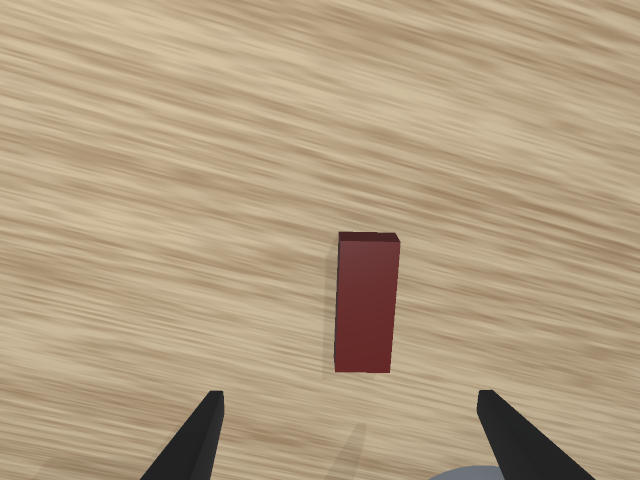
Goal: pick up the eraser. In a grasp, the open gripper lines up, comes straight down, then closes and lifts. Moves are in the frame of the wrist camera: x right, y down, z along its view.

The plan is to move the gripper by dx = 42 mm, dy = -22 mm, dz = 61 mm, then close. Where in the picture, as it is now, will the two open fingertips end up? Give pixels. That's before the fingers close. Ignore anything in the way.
(351, 301) and (528, 301)

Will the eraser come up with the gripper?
No.

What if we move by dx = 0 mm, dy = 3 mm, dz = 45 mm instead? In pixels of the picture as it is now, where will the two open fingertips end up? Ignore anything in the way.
(247, 370) and (440, 369)

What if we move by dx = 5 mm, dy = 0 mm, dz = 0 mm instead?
(239, 401) and (492, 400)

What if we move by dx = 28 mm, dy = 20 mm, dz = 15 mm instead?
(318, 445) and (546, 443)

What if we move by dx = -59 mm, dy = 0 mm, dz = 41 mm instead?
(91, 365) and (289, 364)
